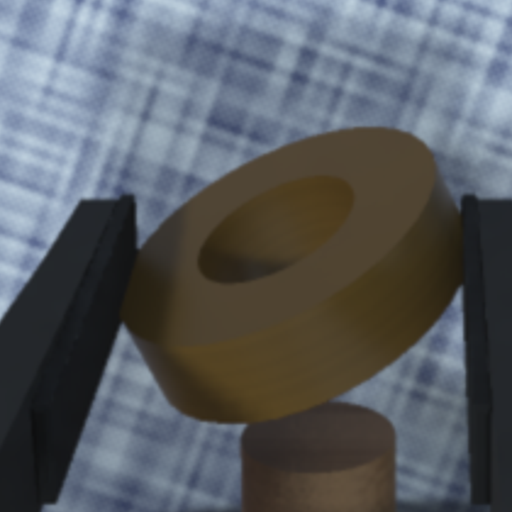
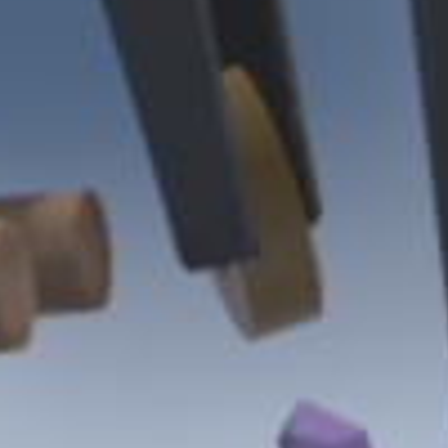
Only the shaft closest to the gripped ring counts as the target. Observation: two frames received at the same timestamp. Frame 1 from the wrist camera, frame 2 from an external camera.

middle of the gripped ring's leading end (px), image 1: [314, 303]
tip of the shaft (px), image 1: [318, 435]
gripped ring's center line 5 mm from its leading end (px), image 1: [293, 262]
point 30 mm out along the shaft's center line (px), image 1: [315, 145]
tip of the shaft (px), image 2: [94, 249]
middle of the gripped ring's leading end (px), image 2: [207, 217]
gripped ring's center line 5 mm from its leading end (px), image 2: [244, 204]
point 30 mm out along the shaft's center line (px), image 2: [327, 228]
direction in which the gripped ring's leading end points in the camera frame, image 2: [-0.94, 0.33, -0.11]
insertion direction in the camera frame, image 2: [-0.97, 0.07, 0.25]
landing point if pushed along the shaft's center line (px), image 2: [92, 228]
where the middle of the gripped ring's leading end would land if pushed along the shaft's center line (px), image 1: [316, 448]
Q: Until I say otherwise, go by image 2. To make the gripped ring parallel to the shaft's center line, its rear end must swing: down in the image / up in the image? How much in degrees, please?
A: 13° down
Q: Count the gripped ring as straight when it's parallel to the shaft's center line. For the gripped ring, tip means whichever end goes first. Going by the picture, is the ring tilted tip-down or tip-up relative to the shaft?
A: tip-down
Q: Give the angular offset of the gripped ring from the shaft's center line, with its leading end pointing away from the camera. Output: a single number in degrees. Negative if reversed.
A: -22
